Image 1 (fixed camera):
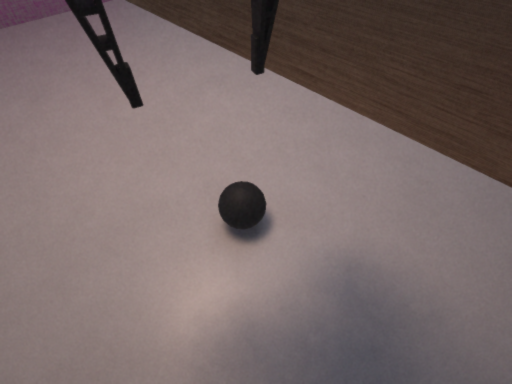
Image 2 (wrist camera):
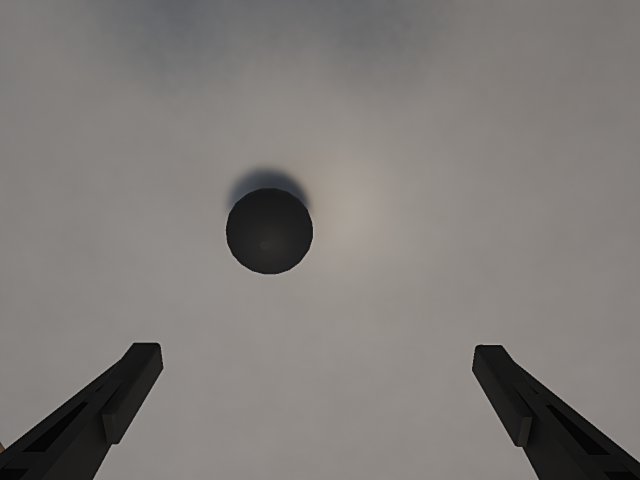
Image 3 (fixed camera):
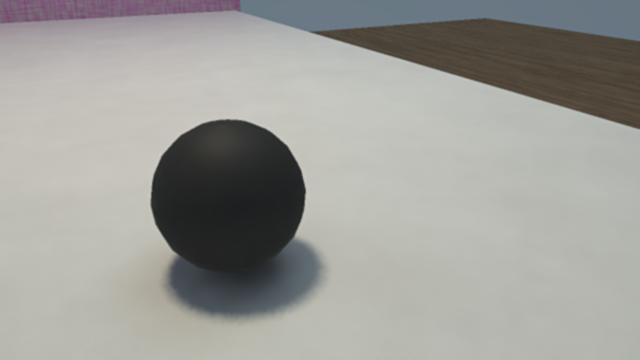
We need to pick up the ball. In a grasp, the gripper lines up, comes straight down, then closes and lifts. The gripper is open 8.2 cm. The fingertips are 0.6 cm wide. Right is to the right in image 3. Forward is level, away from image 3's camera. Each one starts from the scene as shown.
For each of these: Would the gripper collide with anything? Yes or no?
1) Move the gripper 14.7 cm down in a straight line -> No
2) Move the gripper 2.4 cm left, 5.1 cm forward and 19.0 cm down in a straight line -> Yes
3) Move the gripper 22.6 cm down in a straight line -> Yes
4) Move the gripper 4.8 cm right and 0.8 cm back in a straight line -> No
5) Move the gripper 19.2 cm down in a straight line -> Yes
